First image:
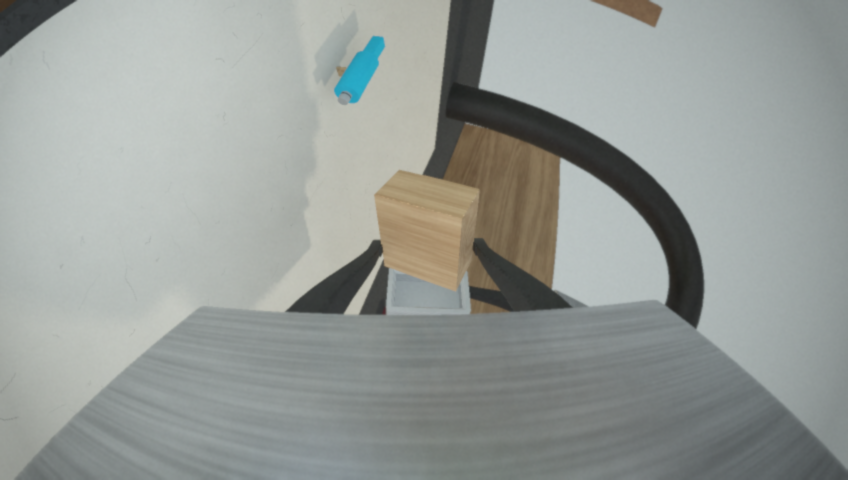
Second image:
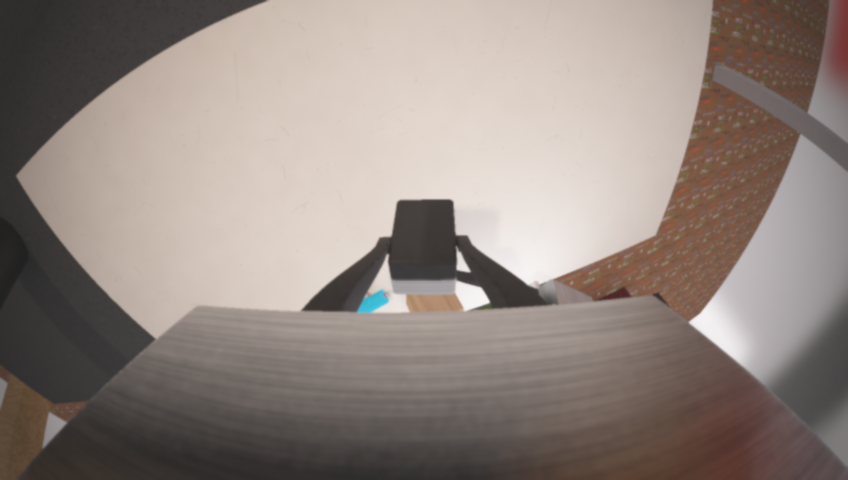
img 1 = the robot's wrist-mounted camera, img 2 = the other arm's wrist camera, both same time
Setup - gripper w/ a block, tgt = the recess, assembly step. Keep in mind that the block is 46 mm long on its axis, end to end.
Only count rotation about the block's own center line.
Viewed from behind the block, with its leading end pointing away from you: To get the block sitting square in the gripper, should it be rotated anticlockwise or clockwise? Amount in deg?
Anticlockwise, 26°
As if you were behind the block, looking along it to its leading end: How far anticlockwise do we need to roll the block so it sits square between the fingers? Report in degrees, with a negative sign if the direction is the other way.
26
